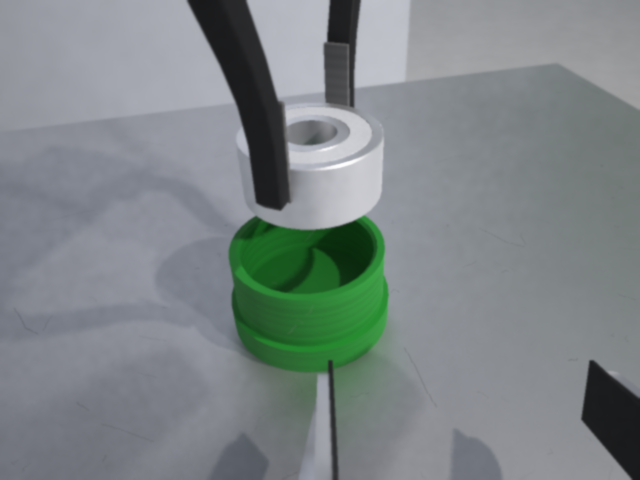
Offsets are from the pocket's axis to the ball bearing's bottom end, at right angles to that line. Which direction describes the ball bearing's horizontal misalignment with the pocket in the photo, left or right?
Right
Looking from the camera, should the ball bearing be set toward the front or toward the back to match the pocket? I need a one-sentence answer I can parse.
It should be set toward the front.
